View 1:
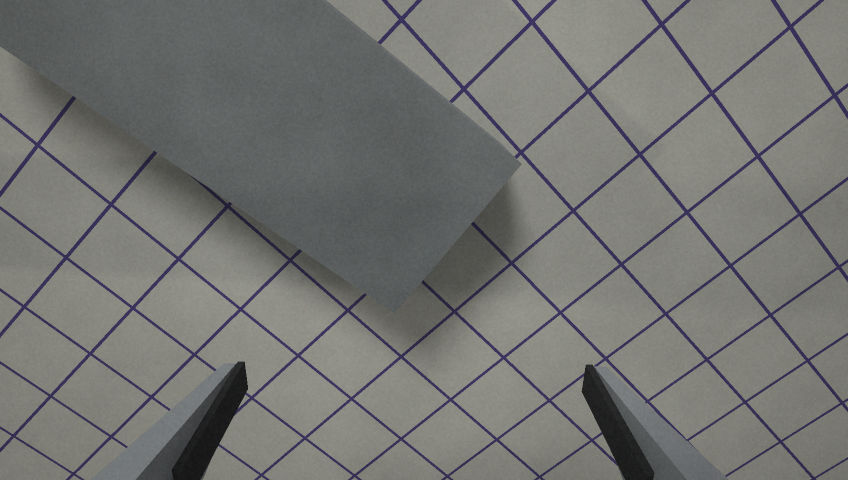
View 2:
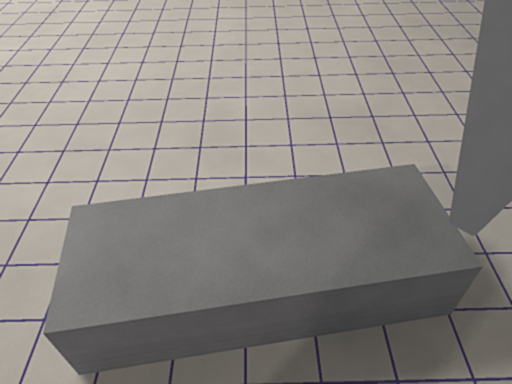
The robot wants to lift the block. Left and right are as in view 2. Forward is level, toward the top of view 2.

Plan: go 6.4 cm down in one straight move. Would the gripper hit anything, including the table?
No
